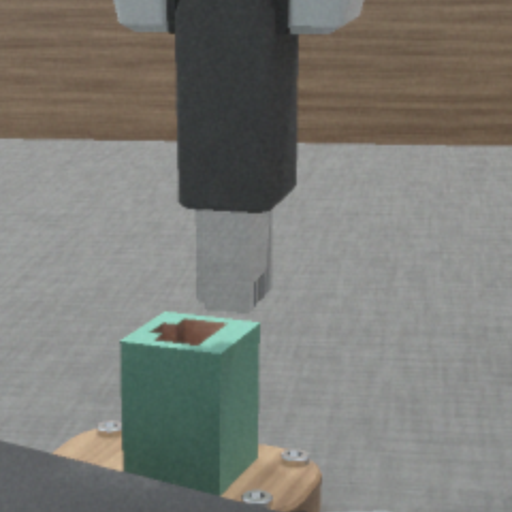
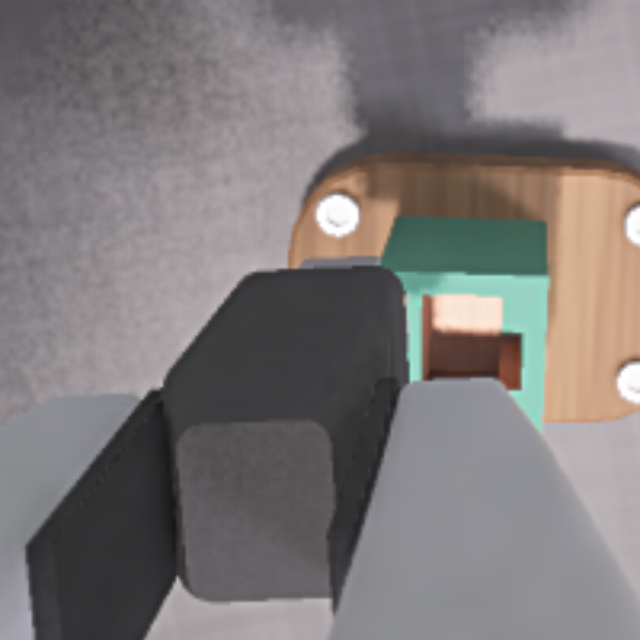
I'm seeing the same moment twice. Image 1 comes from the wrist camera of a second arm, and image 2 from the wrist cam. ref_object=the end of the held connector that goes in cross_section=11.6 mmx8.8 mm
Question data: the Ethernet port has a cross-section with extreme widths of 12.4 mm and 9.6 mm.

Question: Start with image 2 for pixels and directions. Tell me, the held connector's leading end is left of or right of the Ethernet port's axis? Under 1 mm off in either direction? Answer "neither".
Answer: left
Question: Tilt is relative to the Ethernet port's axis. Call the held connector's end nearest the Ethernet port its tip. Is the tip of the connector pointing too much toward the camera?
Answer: No
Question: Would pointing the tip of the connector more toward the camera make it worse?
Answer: No
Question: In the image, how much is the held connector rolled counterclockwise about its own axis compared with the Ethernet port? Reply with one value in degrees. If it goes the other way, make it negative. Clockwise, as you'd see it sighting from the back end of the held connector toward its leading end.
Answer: +4.5
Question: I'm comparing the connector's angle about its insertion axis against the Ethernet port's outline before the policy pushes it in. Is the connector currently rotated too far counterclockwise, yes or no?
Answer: Yes.
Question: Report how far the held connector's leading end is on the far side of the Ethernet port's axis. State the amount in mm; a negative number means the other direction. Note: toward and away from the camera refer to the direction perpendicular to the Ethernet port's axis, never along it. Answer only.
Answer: -3.6
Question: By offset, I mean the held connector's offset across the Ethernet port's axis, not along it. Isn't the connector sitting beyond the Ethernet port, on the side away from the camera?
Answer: No
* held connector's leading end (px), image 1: [238, 299]
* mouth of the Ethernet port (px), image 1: [191, 331]
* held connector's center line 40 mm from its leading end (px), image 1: [237, 12]
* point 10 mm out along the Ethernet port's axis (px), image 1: [191, 267]
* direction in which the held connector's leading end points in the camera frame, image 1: [0.04, 0.93, 0.36]
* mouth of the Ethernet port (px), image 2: [459, 359]
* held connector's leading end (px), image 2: [346, 320]
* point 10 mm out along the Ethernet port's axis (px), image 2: [454, 395]
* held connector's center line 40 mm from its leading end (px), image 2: [275, 475]
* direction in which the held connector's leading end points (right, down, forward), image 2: [-0.01, -0.17, 0.99]
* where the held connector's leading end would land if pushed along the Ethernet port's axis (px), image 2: [355, 296]
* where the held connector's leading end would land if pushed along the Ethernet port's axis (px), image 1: [238, 350]
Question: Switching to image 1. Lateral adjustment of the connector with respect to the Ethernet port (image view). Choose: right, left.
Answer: Left
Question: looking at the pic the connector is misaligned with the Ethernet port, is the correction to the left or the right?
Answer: to the left
